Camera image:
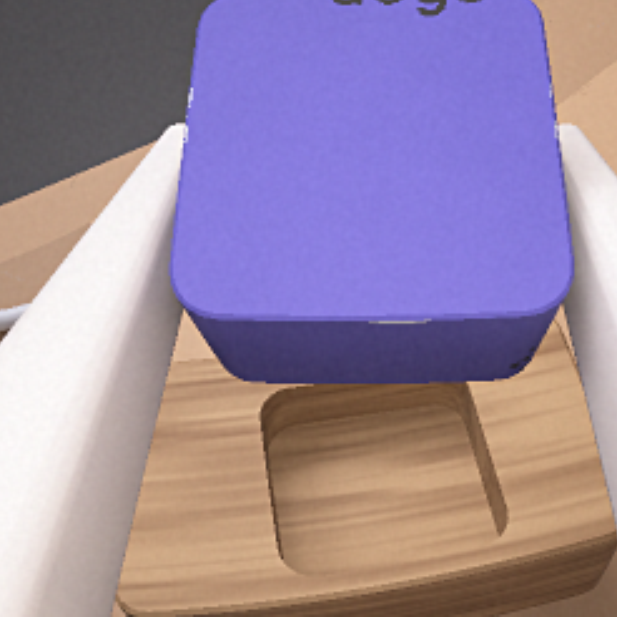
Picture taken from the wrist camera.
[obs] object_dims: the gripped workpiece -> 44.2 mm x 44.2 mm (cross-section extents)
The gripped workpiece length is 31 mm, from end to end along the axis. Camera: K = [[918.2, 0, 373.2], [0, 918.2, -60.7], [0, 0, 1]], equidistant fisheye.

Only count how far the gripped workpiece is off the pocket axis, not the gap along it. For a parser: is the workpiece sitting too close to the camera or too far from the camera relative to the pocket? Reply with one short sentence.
It is too close to the camera.

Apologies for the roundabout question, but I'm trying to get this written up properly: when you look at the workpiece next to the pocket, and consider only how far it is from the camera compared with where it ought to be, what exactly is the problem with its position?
It's too close to the camera

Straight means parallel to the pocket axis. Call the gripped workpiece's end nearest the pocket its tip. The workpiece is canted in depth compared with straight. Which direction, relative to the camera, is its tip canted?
Away from the camera

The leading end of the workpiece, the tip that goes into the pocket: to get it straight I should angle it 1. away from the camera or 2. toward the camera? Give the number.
2

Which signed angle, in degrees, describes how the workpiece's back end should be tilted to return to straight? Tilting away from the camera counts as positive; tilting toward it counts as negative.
+19.2°

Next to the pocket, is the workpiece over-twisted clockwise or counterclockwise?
clockwise

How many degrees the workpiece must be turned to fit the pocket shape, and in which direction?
10.5° counterclockwise

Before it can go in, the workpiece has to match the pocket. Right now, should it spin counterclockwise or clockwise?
counterclockwise
